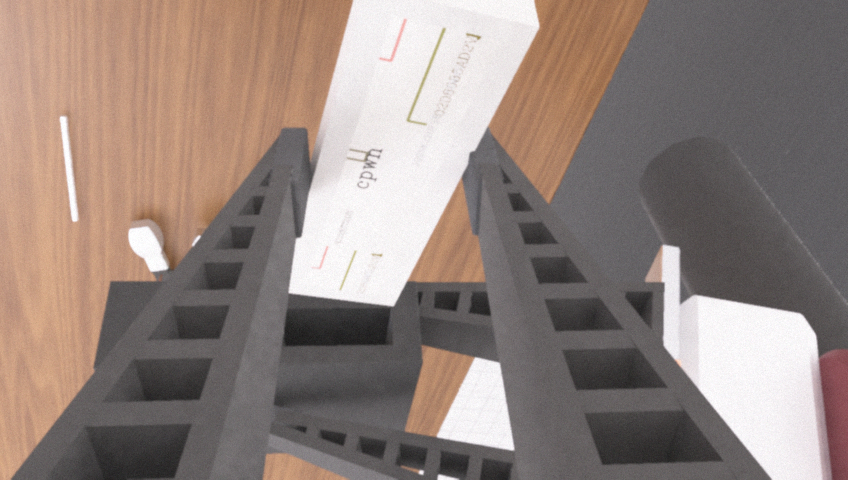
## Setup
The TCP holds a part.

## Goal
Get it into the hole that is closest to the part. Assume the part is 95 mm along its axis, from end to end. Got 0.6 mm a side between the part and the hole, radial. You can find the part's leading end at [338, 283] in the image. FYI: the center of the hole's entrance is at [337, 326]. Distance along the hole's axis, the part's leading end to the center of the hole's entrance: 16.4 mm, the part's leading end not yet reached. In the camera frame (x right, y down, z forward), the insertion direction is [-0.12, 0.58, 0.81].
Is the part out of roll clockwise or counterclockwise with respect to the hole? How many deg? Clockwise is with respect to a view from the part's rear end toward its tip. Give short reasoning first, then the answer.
Across its tip, its midline runs from [285, 276] to [390, 290]
Matched to the hole, that would run from [285, 278] to [390, 288]
So it's rolled about 2° clockwise
Answer: 2° clockwise

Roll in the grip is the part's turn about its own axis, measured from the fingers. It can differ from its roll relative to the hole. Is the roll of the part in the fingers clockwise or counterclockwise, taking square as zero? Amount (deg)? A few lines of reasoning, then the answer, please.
Across its tip, its midline runs from [285, 276] to [390, 290]
Square in the fingers, that would run from [285, 276] to [390, 289]
So it's rolled about 0°
Answer: 0°

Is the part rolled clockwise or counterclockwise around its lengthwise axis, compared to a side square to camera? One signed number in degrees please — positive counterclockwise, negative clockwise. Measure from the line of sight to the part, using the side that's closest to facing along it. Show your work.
Across its tip, its midline runs from [285, 276] to [390, 290]
Square to the camera, that would run from [288, 264] to [388, 302]
So it's rolled about 16° counterclockwise
Answer: 16

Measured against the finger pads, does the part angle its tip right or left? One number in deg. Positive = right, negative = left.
-15

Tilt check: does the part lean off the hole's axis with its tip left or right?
Left

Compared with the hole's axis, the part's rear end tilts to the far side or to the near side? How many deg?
1° to the far side

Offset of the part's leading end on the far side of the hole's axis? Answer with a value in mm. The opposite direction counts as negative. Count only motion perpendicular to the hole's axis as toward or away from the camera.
4.1

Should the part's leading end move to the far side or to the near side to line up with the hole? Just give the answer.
Near side
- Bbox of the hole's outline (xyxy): [280, 307, 393, 346]
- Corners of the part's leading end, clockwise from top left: [286, 261], [389, 275], [390, 304], [283, 291]
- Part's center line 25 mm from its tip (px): [360, 228]
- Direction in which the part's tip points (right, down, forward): [-0.29, 0.57, 0.77]
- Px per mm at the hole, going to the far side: 3.2
